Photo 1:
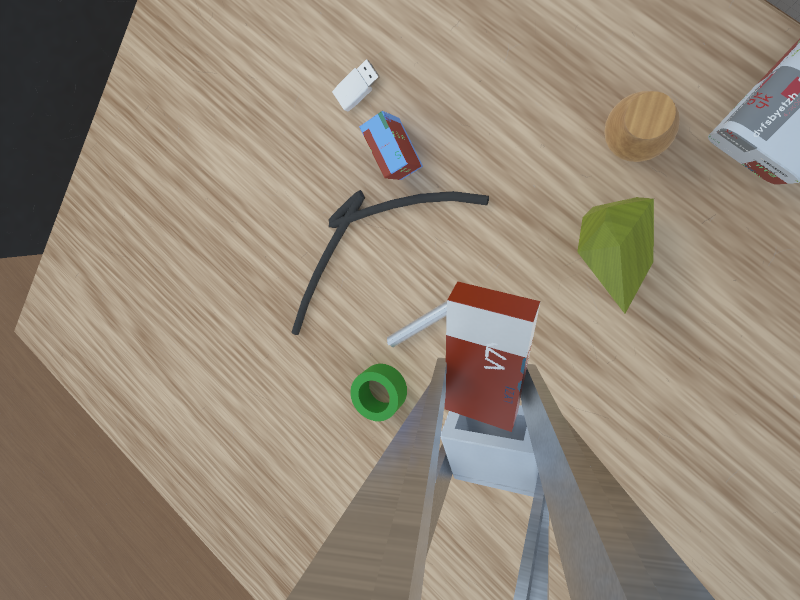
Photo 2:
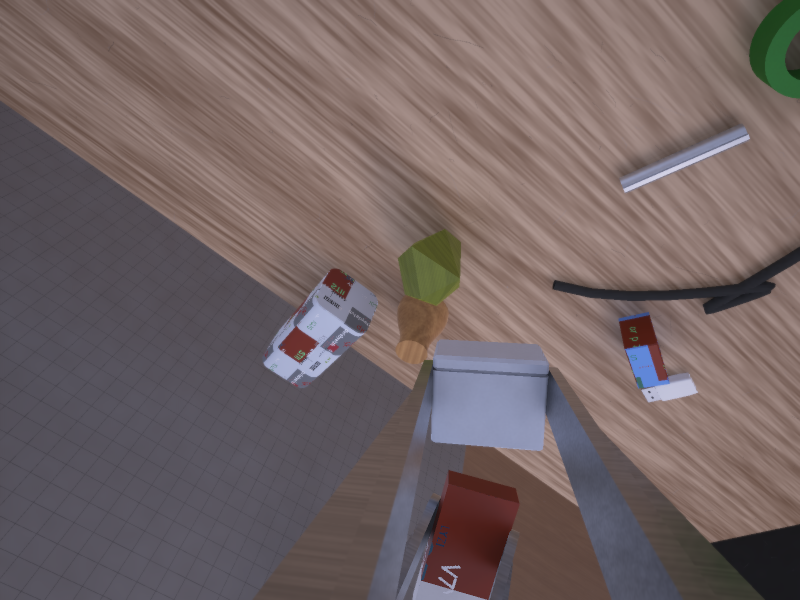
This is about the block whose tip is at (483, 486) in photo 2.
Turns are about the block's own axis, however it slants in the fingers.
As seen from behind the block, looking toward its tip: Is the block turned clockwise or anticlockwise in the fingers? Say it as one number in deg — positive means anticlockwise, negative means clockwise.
-16
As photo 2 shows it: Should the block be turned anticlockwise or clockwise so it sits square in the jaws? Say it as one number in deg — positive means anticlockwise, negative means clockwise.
-16
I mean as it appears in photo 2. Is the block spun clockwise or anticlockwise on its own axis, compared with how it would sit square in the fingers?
anticlockwise
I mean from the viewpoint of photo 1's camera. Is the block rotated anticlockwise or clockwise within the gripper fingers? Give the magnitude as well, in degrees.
clockwise, 16°
